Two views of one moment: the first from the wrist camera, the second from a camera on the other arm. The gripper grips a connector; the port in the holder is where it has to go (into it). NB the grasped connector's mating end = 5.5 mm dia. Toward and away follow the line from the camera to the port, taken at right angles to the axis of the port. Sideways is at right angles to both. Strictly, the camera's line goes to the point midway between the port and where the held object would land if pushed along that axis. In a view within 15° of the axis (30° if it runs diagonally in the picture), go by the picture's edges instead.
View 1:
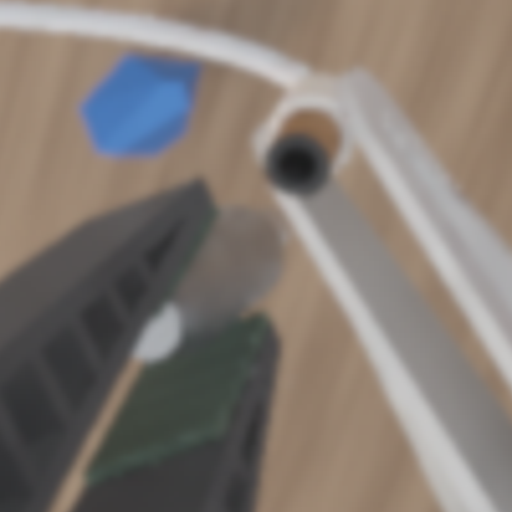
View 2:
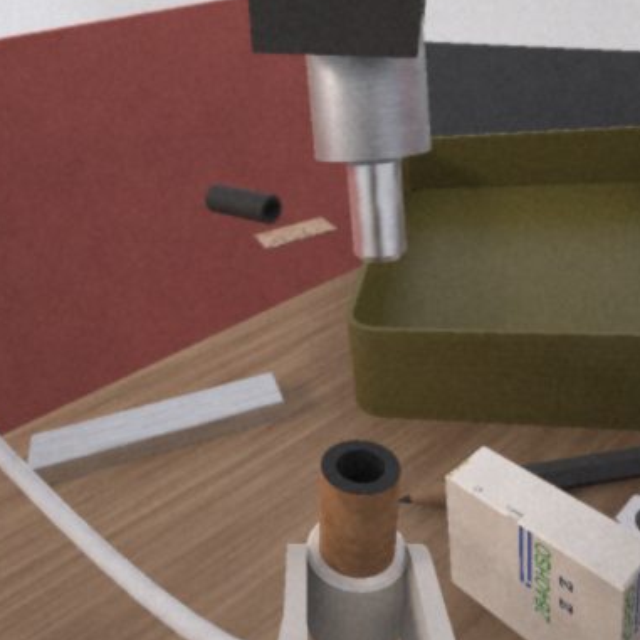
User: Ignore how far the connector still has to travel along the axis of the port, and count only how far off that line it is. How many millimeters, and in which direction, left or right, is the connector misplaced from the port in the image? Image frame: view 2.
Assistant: 1.1 mm, right
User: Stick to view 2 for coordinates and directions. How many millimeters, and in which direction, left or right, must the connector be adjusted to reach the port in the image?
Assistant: 1.1 mm, left
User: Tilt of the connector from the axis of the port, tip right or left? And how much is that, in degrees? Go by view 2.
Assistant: Right, 7°
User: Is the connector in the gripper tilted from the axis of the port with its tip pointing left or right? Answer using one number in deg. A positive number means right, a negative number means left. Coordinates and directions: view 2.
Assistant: 7
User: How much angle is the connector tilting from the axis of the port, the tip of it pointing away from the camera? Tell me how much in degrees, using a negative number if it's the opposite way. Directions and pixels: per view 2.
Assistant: -9
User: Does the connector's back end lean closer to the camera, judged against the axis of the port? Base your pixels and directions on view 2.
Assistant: No
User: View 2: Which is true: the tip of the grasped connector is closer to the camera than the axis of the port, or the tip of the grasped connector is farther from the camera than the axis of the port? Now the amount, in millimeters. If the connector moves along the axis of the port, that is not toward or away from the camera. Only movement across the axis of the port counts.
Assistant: Farther, 0.6 mm
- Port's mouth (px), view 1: [297, 165]
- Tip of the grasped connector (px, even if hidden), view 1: [269, 227]
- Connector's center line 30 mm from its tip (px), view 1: [171, 304]
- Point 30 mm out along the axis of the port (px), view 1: [258, 246]
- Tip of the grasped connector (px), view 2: [380, 258]
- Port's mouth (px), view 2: [360, 466]
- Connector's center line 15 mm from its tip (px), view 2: [369, 114]
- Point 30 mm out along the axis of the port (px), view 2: [371, 226]
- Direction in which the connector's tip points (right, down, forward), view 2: [0.10, 0.98, 0.17]
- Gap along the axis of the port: 26.3 mm
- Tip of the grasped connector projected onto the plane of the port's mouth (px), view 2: [370, 463]
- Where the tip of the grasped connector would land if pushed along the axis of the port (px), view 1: [302, 158]
